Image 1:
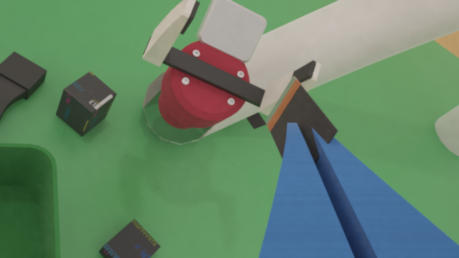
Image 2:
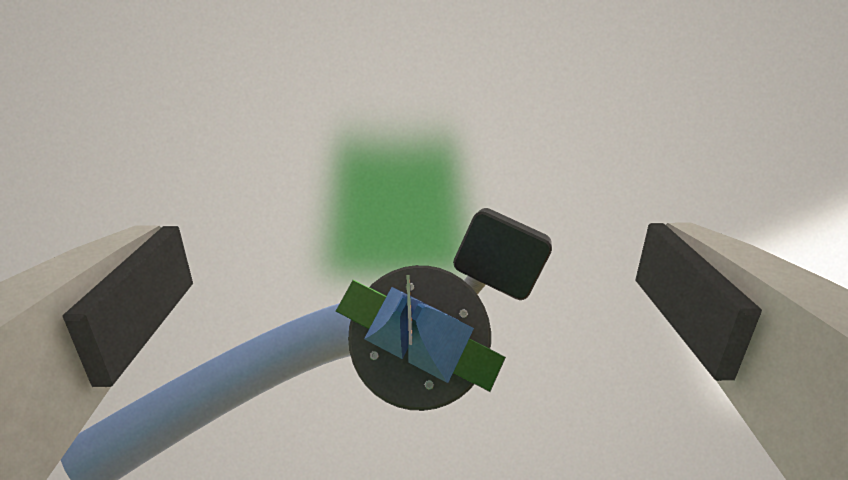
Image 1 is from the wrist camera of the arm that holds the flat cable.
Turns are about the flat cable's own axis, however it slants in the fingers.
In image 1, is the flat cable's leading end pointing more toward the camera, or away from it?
Away
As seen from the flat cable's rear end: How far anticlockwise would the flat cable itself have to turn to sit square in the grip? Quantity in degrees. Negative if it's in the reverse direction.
29.2
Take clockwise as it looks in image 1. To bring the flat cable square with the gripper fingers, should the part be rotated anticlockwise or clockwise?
Anticlockwise
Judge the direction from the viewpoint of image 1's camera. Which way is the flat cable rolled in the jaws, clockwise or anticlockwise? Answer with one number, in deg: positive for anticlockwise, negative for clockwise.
-29.2
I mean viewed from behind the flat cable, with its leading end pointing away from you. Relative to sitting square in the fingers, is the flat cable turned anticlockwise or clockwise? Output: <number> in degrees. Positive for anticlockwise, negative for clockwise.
-29.2
